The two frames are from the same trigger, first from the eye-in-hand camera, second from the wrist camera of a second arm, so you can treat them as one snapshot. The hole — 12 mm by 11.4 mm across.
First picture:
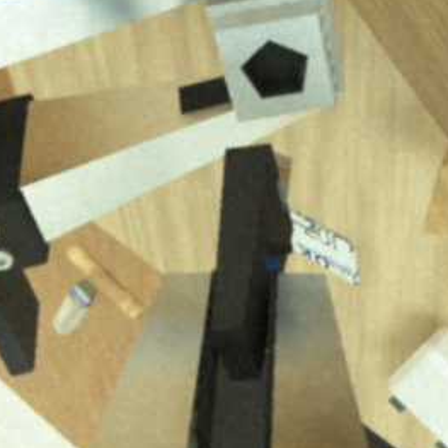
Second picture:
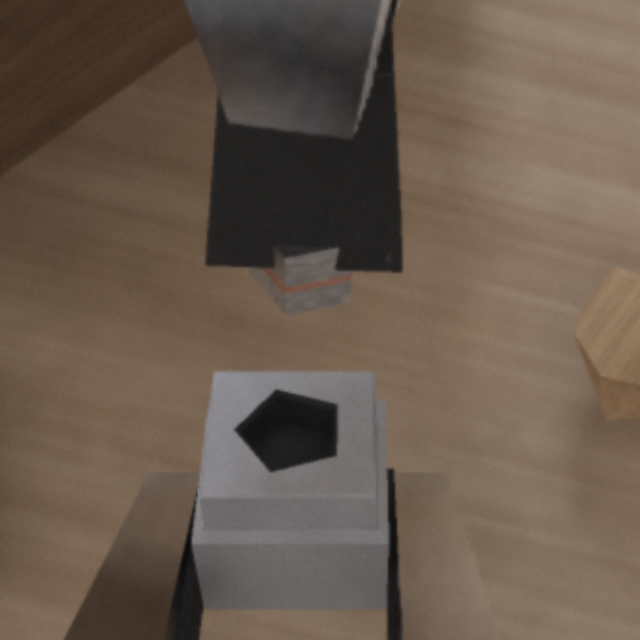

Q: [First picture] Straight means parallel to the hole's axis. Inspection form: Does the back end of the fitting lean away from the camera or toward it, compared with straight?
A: The back end leans 3.6° away from the camera.
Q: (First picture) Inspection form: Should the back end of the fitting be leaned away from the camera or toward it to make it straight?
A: The back end should be leaned 3.6° toward the camera.
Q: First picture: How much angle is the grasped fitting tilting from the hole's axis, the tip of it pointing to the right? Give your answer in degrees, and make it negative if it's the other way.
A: 3.6
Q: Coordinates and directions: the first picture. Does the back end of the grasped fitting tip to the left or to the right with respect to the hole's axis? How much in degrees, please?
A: 3.6° left
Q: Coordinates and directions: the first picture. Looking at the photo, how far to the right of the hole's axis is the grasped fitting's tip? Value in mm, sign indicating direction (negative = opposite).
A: -1.5
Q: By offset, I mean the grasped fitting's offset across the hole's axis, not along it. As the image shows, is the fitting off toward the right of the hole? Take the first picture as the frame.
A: No
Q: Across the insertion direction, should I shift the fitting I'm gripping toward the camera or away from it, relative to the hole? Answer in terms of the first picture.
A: I should shift it toward the camera.
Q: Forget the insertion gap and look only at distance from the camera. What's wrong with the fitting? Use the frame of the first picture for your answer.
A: Too far from the camera.
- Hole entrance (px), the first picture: (276, 71)
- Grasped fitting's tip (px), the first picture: (263, 168)
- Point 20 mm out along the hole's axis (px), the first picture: (273, 131)
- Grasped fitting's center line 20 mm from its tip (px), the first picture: (251, 251)
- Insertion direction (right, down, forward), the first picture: [0.00, -0.62, 0.79]
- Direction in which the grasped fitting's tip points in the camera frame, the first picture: [0.06, -0.66, 0.75]
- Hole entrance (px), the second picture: (291, 429)
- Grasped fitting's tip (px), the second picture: (305, 278)
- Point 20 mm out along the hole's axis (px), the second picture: (282, 311)
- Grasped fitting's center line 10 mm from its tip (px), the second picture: (306, 207)
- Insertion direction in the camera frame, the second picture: [0.00, 0.67, 0.74]
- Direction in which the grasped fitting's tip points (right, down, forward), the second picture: [-0.05, 0.61, 0.79]
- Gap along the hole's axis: 26.7 mm
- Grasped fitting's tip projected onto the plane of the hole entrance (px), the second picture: (312, 443)
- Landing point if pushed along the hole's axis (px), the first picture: (268, 84)
